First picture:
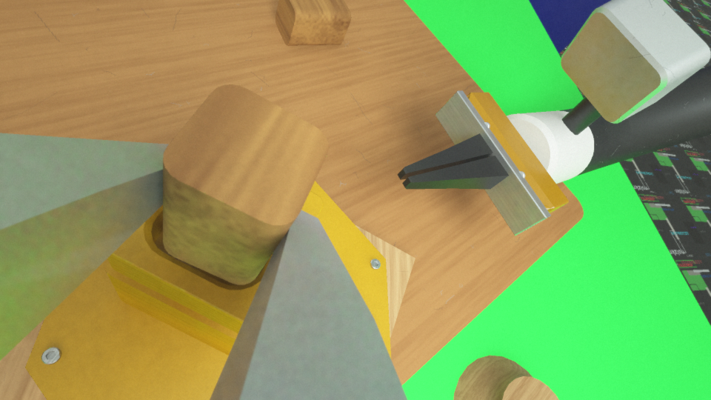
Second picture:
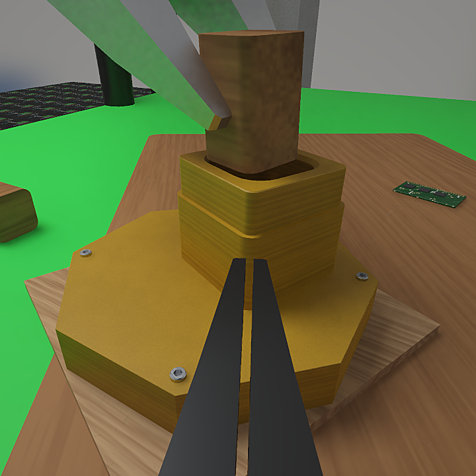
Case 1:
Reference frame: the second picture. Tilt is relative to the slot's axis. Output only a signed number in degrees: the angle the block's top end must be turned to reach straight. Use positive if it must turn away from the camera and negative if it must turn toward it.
2.1
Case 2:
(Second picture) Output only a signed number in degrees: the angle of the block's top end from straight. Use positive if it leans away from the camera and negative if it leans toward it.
-2.1
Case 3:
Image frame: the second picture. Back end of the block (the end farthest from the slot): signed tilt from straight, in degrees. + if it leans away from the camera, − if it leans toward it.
-2.1°
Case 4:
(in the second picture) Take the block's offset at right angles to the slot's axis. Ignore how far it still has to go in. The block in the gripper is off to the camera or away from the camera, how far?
Away from the camera, 1 mm.
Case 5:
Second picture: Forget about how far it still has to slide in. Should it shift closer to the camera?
Yes
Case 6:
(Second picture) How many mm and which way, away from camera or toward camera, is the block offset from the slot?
1 mm away from the camera.
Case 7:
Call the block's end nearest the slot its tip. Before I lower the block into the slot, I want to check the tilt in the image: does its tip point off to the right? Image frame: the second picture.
Yes
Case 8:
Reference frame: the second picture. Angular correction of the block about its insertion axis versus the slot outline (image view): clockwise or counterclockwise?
clockwise
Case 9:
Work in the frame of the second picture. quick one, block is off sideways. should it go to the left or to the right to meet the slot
to the right
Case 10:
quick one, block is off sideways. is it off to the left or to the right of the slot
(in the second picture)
to the left
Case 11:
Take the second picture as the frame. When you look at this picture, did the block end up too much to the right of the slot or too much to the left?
left
